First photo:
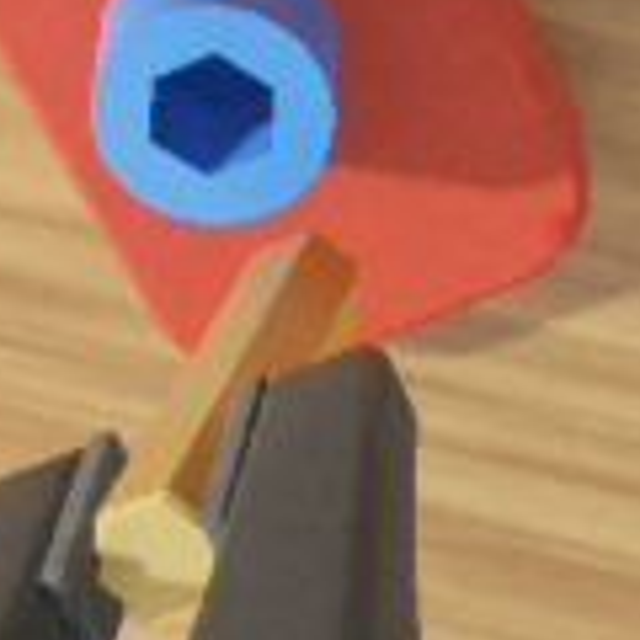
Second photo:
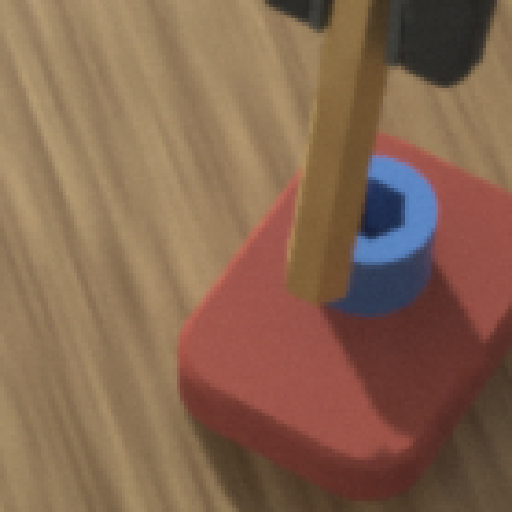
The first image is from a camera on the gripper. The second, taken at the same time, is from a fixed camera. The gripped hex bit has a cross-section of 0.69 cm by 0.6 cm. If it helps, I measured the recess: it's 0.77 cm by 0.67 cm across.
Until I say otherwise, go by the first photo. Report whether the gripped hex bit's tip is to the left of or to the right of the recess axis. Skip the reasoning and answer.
Right
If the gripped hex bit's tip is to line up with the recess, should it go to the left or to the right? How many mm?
Left, 5.9 mm
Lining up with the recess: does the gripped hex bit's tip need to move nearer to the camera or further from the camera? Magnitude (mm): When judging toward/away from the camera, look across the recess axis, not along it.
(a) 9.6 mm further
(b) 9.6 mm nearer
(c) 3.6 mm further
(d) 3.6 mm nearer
b
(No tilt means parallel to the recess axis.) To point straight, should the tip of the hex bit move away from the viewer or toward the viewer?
toward
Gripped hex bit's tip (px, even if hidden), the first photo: (307, 285)
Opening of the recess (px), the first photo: (211, 115)
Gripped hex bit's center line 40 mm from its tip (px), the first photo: (173, 532)
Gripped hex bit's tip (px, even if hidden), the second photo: (315, 285)
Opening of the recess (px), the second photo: (370, 208)
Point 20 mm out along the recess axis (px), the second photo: (382, 85)
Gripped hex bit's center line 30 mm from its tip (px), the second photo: (357, 47)
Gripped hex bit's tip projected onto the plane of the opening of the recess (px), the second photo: (314, 289)
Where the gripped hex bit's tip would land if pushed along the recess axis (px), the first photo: (307, 278)
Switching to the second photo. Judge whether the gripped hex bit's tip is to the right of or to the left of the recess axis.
Left
